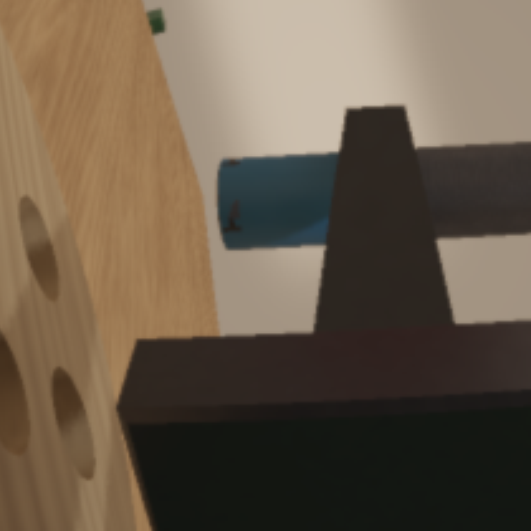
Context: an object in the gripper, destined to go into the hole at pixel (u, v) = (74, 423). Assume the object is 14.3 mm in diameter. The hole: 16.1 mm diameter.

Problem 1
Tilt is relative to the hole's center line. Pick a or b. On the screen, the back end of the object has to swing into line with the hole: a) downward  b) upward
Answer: b
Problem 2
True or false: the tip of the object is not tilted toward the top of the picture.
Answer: False
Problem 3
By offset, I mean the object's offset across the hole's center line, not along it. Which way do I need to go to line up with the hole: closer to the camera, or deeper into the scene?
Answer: Closer to the camera.
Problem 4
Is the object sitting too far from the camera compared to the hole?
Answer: Yes
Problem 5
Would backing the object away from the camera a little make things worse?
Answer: Yes
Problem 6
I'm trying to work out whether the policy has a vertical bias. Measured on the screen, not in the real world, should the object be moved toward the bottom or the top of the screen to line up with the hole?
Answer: Bottom
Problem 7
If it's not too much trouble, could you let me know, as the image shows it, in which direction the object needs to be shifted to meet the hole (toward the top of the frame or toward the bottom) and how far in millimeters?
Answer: Toward the bottom of the frame, 24.5 mm
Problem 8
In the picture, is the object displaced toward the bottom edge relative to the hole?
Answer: No
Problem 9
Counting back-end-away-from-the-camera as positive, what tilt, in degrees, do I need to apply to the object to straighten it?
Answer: 5 degrees
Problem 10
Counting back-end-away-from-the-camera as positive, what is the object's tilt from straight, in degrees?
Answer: -5 degrees
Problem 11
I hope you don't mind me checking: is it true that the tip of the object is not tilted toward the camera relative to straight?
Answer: Yes
